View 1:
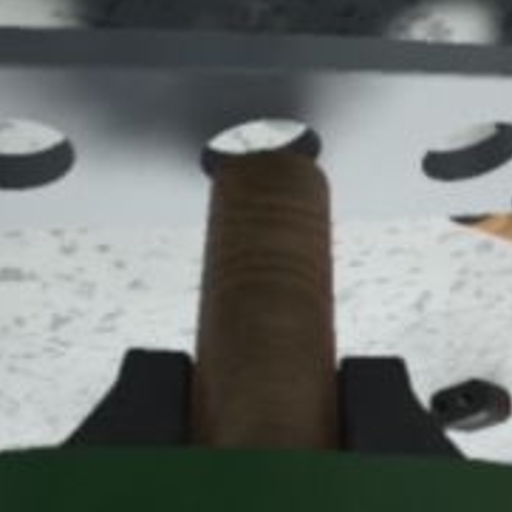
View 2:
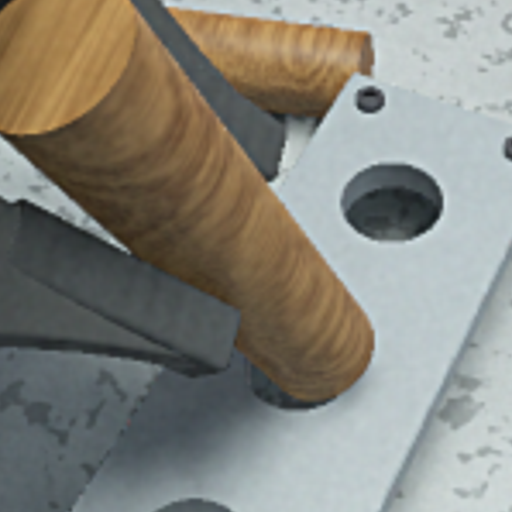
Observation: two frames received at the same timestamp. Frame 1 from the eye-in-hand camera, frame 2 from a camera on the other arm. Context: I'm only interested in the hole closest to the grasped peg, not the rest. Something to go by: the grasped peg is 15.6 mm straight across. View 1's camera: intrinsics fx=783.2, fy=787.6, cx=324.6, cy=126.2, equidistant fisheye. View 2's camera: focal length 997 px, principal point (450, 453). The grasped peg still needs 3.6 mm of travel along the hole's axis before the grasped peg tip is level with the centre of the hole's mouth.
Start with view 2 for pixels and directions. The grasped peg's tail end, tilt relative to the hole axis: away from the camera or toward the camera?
Toward
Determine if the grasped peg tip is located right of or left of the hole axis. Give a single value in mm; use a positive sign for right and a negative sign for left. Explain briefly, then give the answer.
Tip at (320, 347), hole at (300, 361)
Gap along the axis ≈ 3.6 mm
Pushed straight in, it lands at (323, 361)
Its miss has a component of 22.7 px right
Scale that way ≈ 7.16 px/mm
Offset = 22.7 / 7.16 = 3.2 mm
=> 3.2
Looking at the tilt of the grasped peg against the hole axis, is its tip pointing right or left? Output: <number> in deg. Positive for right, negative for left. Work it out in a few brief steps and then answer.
Tip at (320, 347)
50 mm back along its center line: (118, 127)
If it were straight, that would be at (271, 53)
The difference has a component of 164.2 px left
At about 11.04 px/mm, that's 164.2 / 11.04 = 14.9 mm
Its tail end leans asin(14.9 / 50) = 17° that way, so its tip points right
=> 17
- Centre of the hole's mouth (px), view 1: (261, 156)
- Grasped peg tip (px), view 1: (270, 191)
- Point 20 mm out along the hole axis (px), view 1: (288, 301)
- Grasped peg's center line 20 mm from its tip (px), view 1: (266, 321)
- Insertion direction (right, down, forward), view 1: [-0.20, -0.82, 0.53]
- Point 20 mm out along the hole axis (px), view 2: (282, 274)
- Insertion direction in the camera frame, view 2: [-0.02, 0.45, 0.89]
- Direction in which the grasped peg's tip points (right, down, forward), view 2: [0.25, 0.31, 0.92]
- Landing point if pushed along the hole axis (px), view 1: (265, 168)
